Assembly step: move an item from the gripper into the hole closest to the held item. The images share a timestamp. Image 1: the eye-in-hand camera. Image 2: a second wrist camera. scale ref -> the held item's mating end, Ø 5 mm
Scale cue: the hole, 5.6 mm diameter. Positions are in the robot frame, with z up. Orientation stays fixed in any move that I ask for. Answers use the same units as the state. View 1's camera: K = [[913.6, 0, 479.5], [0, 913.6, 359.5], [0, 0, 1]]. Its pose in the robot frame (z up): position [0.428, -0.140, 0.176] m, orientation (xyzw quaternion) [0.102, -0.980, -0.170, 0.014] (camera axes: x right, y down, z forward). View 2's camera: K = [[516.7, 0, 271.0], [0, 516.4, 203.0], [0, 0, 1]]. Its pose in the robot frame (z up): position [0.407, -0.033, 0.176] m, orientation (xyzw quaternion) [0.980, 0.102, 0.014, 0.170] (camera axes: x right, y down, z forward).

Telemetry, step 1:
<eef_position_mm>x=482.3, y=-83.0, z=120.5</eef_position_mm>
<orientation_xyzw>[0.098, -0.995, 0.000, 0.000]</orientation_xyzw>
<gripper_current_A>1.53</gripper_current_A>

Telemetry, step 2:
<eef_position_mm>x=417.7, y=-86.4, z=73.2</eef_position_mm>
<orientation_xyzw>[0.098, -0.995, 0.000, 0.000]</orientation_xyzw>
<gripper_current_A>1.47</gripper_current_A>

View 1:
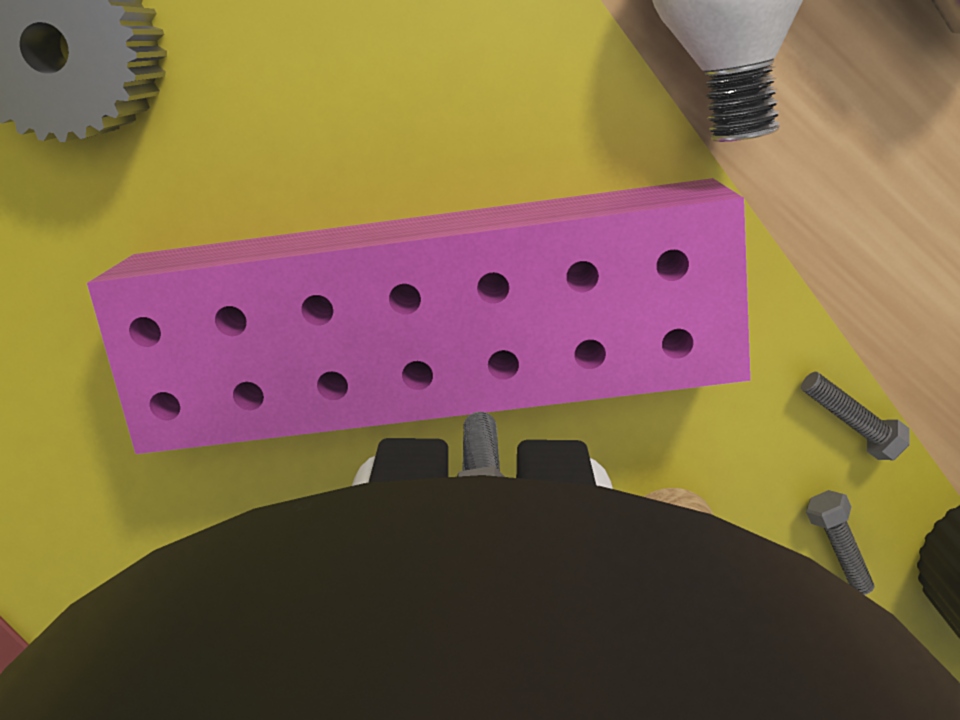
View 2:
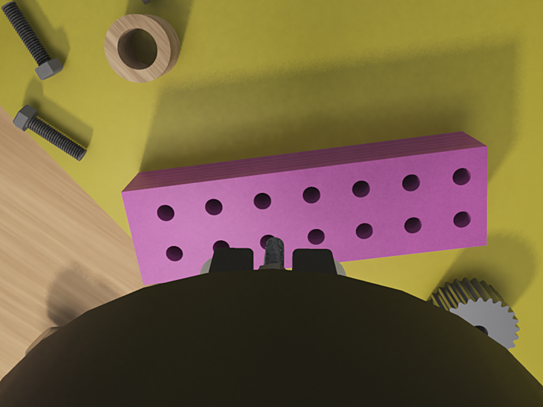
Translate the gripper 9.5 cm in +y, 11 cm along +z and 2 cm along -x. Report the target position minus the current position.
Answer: x=-20.0, y=95.0, z=110.0
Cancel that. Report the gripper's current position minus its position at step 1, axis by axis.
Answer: x=-64.6, y=-3.4, z=-47.3
